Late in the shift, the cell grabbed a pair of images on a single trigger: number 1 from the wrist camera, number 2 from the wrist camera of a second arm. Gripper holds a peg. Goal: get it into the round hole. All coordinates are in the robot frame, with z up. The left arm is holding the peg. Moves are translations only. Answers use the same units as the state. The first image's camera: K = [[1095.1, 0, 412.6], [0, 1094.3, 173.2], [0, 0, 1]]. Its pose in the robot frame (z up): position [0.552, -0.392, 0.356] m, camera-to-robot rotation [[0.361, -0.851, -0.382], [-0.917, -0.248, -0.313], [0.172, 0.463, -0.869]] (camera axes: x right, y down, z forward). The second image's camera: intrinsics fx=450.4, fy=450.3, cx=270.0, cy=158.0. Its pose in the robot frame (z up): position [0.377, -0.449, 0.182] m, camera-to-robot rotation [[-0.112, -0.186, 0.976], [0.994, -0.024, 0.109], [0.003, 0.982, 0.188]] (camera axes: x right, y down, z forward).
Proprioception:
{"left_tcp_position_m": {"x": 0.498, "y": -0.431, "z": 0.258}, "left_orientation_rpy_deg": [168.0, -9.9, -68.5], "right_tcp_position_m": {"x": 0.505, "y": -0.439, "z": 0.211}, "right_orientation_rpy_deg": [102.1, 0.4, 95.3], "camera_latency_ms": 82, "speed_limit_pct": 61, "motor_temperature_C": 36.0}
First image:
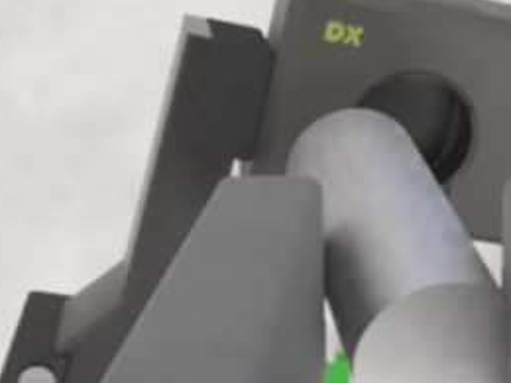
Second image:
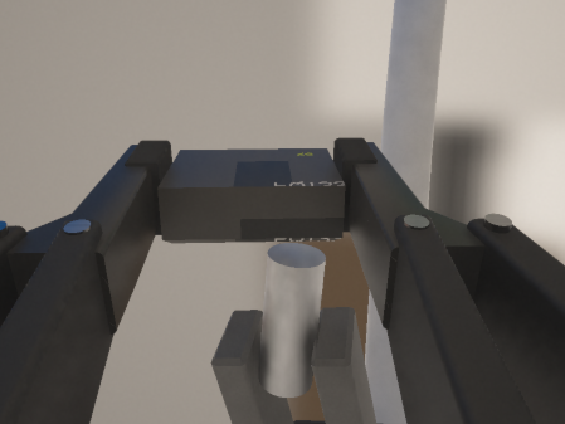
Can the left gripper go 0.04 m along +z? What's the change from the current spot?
{"x": 0.000, "y": 0.000, "z": 0.040}

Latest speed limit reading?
61%
